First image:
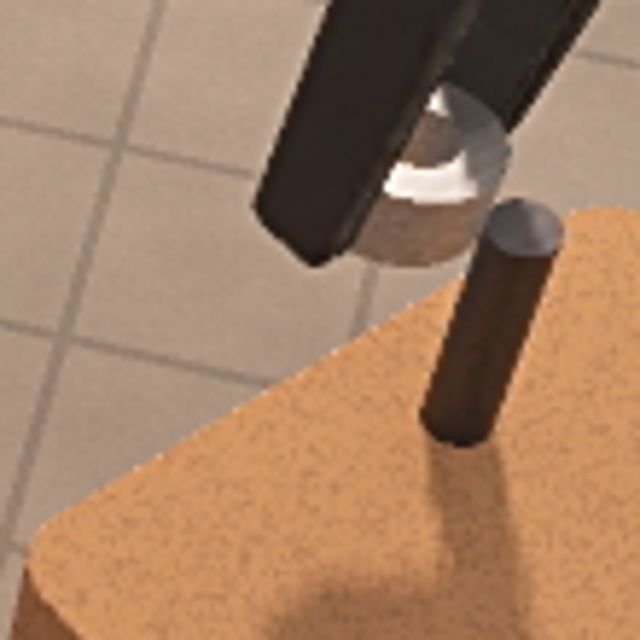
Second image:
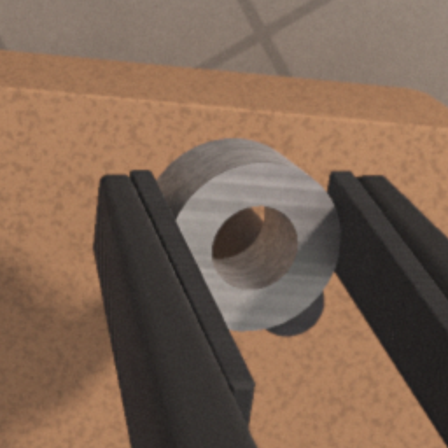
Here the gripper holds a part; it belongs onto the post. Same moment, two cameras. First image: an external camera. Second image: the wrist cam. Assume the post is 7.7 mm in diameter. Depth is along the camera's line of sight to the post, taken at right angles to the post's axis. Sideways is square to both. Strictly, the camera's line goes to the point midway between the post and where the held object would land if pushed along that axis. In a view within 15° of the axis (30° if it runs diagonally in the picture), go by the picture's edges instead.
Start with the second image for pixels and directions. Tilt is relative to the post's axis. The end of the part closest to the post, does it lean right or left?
It leans left.

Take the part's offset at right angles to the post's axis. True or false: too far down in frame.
False

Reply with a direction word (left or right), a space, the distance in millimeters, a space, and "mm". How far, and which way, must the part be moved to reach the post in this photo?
right 8.2 mm

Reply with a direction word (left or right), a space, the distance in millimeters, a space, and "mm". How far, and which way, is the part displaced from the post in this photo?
left 8.2 mm

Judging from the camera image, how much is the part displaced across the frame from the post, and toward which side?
8.2 mm toward the left
